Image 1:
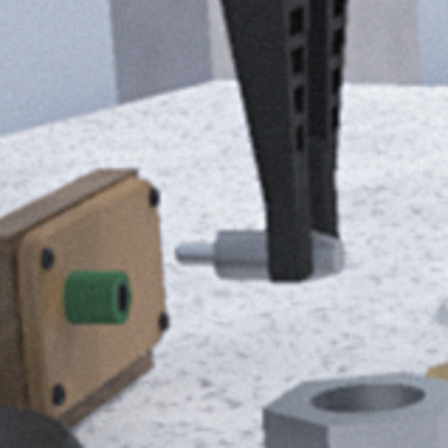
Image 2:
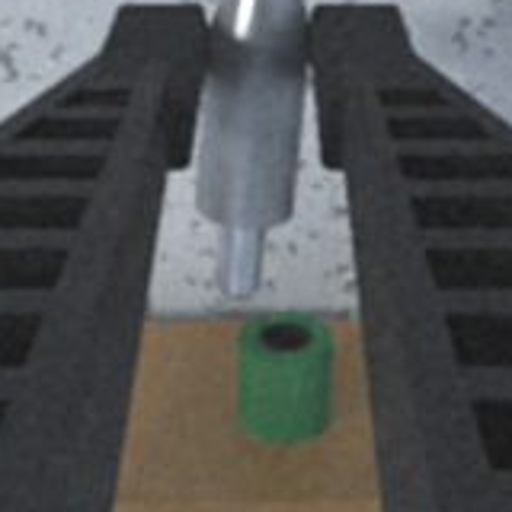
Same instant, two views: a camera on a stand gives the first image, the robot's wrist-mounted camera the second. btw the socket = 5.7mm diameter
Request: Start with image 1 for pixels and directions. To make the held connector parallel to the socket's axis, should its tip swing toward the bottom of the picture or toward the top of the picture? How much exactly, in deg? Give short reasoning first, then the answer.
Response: Tip at (178, 253)
30 mm back along its center line: (300, 256)
If it were straight, that would be at (304, 253)
The difference has a component of 3.2 px toward the bottom of the picture
At about 4.46 px/mm, that's 3.2 / 4.46 = 0.7 mm
Its back end leans asin(0.7 / 30) = 1° that way, so its tip points toward the top of the picture
=> down, 1 degree

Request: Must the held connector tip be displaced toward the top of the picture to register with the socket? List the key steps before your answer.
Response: Tip at (178, 253), socket at (122, 297)
Gap along the axis ≈ 12.1 mm
Pushed straight in, it lands at (128, 254)
Its miss has a component of 43.6 px toward the top of the picture
Scale that way ≈ 4.38 px/mm
Offset = 43.6 / 4.38 = 10.0 mm
=> no

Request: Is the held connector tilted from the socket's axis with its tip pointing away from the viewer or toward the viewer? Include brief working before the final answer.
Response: Tip at (178, 253)
30 mm back along its center line: (300, 256)
If it were straight, that would be at (304, 253)
The difference has a component of 3.5 px toward the viewer
At about 1.33 px/mm, that's 3.5 / 1.33 = 2.6 mm
Its back end leans asin(2.6 / 30) = 5° that way, so its tip points away from the viewer
=> away

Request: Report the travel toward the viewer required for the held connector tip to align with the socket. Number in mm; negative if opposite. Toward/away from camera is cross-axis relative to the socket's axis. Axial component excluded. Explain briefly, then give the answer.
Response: Image 1: tip at (178, 253), socket at (122, 297)
Image 2: tip at (236, 289), socket at (285, 336)
Let g be the gap along the axis, d the offset away from image 1's camera, and s the offset downward in image 1
s ≈ -10.0 mm
In image 1 it looks 12.7 mm out along the axis: 0.93 g + 0.36 d = 12.7
In image 2 it looks -5.7 mm across the axis (right is positive): -0.98 d + 0.19 s = -5.7
Solving: g = 12.2 mm, d = 3.9 mm
=> 3.9
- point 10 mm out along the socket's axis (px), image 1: (163, 297)
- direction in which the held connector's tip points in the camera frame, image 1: [-0.92, 0.00, 0.39]
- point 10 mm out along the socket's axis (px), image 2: (285, 268)
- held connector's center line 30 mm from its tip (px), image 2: (258, 52)
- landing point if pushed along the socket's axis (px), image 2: (237, 376)

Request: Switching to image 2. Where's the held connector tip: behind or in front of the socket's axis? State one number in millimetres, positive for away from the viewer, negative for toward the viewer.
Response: -8.9
